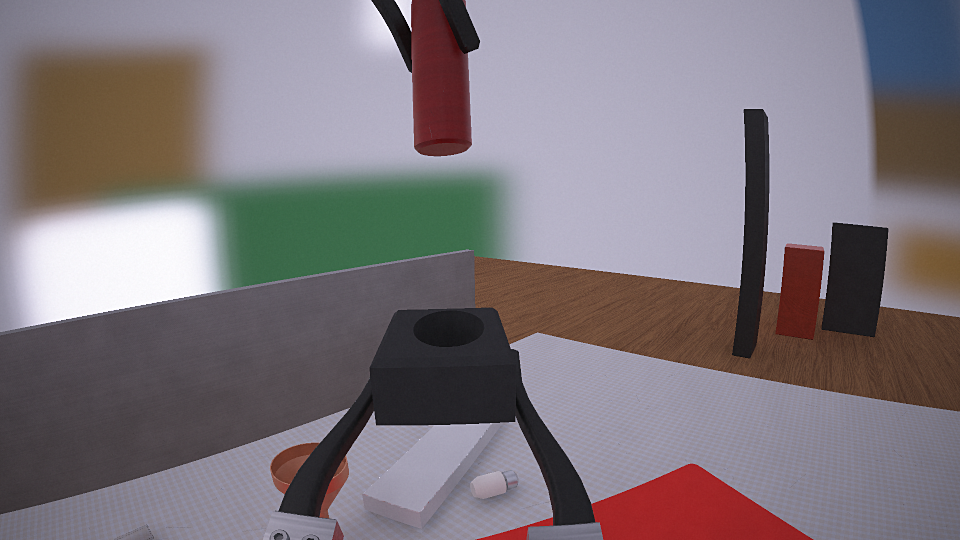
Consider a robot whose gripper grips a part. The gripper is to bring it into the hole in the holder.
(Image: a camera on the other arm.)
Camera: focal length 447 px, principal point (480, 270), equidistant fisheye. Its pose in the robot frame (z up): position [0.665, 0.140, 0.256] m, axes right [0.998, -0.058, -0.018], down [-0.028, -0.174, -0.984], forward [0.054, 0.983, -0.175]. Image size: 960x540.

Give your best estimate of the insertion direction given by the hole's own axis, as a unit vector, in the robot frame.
[0.00, 0.01, -1.00]
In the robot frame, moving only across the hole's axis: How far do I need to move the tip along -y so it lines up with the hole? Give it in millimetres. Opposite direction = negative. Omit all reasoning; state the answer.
5
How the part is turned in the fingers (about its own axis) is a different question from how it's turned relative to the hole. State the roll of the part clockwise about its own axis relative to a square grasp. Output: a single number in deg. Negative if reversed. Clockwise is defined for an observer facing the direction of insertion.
28
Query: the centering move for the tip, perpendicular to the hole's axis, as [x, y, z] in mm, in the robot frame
[0.4, -4.9, 0.0]
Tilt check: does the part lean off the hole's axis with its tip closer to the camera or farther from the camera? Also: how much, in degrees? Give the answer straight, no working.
3° closer
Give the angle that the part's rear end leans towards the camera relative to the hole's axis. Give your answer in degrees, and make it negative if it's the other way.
-3
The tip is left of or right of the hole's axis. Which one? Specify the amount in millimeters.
0 mm
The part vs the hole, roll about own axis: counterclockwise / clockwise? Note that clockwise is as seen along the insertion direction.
counterclockwise
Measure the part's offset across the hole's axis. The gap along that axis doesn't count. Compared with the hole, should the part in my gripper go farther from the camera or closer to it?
It should go closer to the camera.
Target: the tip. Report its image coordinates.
(443, 150)
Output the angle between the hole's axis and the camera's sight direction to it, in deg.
72
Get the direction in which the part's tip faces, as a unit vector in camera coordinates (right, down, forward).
[0.04, 0.99, 0.14]
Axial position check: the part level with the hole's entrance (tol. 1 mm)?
no
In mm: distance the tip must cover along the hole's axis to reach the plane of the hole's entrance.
59 mm
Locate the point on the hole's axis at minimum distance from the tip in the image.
(443, 149)
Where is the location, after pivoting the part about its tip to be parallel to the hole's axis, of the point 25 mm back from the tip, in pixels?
(442, 77)
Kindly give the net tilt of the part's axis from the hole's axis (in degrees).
3
